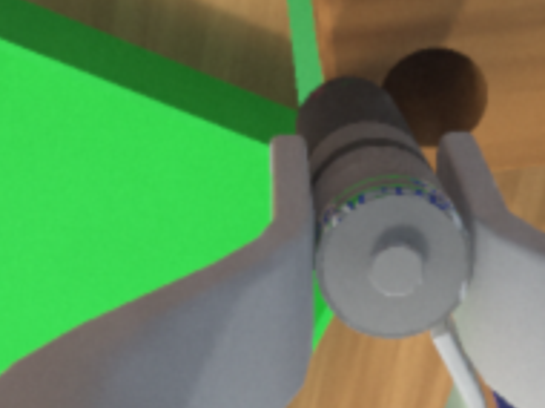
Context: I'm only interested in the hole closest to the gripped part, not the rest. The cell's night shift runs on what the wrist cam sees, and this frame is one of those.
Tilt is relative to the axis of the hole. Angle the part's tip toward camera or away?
toward
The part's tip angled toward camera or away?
away
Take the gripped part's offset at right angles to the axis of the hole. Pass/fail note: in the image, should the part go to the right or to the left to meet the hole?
To the right
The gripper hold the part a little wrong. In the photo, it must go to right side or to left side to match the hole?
Right side
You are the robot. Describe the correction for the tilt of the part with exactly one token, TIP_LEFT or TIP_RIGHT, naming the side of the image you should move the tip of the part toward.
TIP_RIGHT
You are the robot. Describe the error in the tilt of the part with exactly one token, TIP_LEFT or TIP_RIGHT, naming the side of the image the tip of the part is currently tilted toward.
TIP_LEFT
